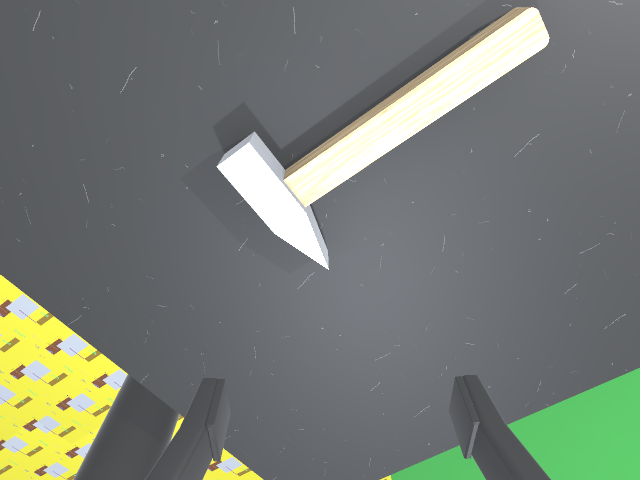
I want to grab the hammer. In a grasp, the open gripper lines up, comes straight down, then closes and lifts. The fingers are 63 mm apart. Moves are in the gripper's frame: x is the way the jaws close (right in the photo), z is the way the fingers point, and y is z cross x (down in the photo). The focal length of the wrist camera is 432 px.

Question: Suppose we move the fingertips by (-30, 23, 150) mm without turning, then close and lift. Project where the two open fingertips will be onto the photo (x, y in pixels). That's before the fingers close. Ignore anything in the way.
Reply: (228, 229) and (330, 228)

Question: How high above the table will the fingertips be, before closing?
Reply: 16 mm

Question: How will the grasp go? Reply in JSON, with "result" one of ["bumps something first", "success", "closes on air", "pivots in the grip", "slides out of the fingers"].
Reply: {"result": "success"}

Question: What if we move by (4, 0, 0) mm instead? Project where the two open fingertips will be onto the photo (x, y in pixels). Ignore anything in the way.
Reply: (241, 395) and (464, 393)

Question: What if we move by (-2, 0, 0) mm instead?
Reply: (219, 395) and (442, 393)

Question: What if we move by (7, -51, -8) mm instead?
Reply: (226, 255) and (526, 252)

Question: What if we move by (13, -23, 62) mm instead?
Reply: (284, 225) and (448, 223)

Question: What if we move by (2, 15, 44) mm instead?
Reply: (256, 333) and (419, 331)

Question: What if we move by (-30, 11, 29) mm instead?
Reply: (162, 352) and (339, 350)

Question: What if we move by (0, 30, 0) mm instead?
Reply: (238, 463) and (438, 461)

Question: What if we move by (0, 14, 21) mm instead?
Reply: (244, 375) and (428, 373)
